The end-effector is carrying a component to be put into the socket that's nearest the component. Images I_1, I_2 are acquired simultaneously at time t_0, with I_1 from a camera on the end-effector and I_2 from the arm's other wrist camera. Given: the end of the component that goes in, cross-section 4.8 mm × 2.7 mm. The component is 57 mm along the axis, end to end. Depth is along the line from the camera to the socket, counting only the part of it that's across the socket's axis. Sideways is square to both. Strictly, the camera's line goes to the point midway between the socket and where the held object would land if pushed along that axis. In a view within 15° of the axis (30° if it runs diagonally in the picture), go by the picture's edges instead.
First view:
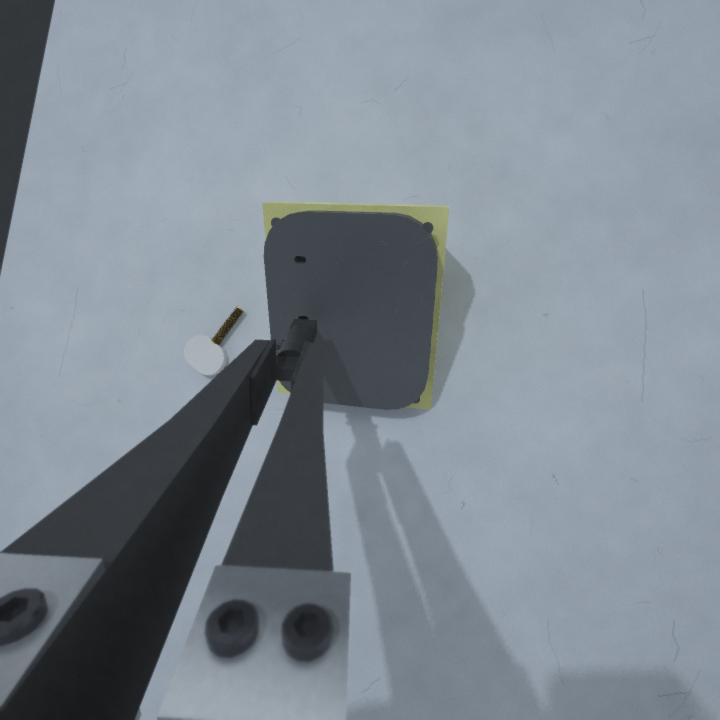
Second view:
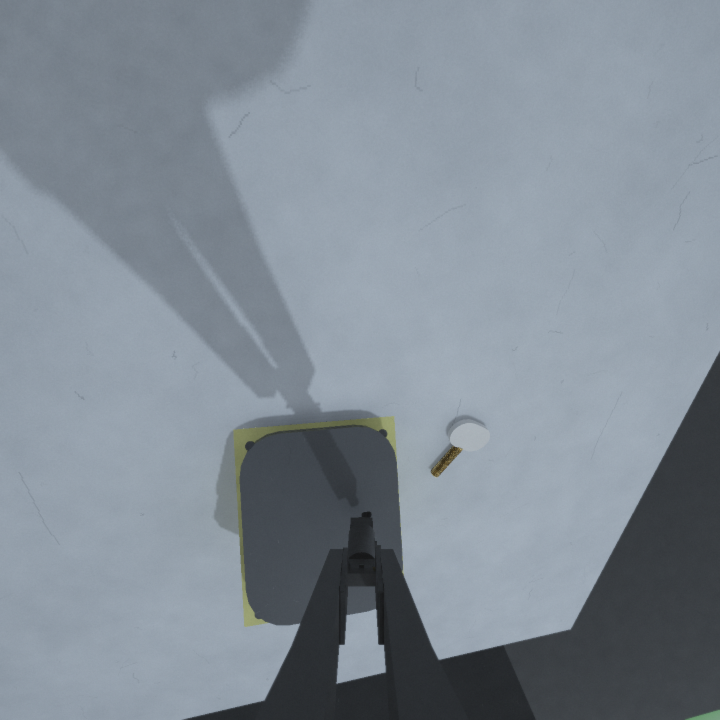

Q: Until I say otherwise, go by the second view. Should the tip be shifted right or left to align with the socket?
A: Right
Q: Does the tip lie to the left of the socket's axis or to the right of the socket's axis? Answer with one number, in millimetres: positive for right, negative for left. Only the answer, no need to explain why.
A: -3.3
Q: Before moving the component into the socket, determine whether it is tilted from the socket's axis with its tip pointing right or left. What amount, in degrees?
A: 10° right
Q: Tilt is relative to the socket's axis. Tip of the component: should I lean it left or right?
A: Left.
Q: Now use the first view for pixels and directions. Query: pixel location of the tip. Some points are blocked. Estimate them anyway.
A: (307, 322)
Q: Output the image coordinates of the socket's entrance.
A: (303, 319)
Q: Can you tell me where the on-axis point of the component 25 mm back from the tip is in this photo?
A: (299, 341)
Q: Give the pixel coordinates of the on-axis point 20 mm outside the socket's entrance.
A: (288, 333)
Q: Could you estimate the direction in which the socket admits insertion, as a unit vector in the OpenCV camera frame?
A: [0.20, -0.40, 0.89]
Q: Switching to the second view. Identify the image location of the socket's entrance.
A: (366, 515)
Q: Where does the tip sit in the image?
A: (361, 519)
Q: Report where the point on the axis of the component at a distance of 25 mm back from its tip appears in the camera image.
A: (361, 541)
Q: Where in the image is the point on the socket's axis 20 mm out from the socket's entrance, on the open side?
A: (375, 529)
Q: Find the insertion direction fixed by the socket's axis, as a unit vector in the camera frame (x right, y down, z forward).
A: [-0.19, 0.02, 0.98]
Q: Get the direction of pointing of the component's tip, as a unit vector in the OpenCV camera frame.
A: [0.00, 0.00, 1.00]
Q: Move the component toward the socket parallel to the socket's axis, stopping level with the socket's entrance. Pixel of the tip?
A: (359, 516)
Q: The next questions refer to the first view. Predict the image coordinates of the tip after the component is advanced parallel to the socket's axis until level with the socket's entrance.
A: (310, 319)
